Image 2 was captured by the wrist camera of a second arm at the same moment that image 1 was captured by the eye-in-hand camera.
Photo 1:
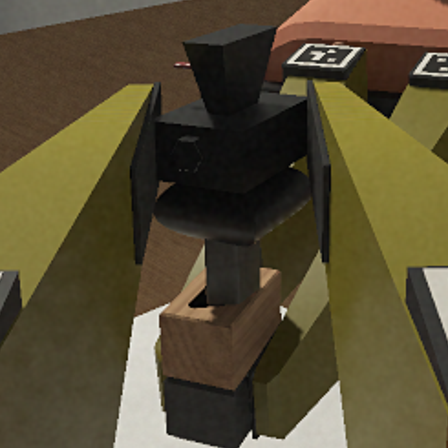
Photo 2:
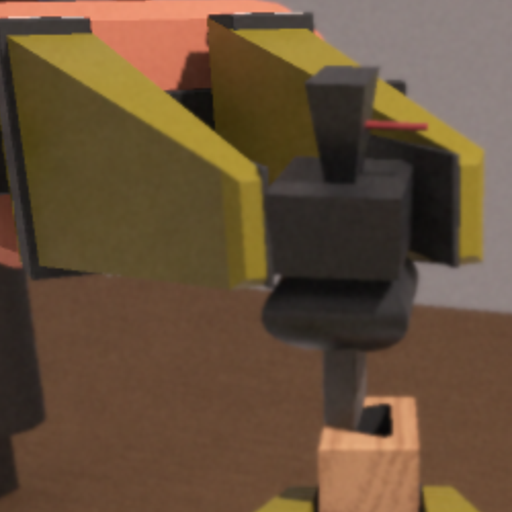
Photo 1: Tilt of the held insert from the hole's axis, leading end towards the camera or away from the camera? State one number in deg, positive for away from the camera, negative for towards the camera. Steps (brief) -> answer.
If it were straight, the held insert would be seen about 62° from end-on
It's seen about 66° from end-on
Its back end leans 66 - 62 = 4° away from the camera, so its leading end points towards the camera
Answer: -4
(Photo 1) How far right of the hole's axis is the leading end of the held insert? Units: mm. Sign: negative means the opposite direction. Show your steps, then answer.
Leading end at [237, 293], hole at [221, 290]
Gap along the axis ≈ 0.6 mm
Pushed straight in, it lands at [237, 296]
Its miss has a component of 16.0 px right
Scale that way ≈ 5.89 px/mm
Offset = 16.0 / 5.89 = 2.7 mm
Answer: 2.7
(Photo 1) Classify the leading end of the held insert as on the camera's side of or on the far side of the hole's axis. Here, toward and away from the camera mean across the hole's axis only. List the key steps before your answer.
Photo 1: leading end at [237, 293], hole at [221, 290]
Photo 2: leading end at [344, 413], hole at [369, 419]
Let g be the gap along the axis, d the offset away from photo 1's camera, and s the offset to the right in photo 1
s ≈ 2.7 mm
In photo 1 it looks -0.6 mm out along the axis: 0.88 g + 0.47 d = -0.6
In photo 2 it looks 0.9 mm out along the axis: 0.95 g - 0.29 d - 0.13 s = 0.9
Solving: g = 0.6 mm, d = -2.4 mm
Answer: Camera's side
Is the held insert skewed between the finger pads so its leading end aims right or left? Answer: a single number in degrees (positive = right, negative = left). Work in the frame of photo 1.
0
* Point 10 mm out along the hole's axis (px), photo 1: [219, 237]
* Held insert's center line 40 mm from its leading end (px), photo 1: [232, 60]
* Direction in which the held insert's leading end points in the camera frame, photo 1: [0.02, 0.96, 0.28]
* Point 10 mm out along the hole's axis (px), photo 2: [368, 349]
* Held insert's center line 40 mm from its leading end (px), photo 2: [344, 111]
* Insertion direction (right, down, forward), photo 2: [0.00, 0.91, 0.41]
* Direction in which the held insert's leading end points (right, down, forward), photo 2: [-0.02, 0.88, 0.47]
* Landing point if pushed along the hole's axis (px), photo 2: [344, 417]
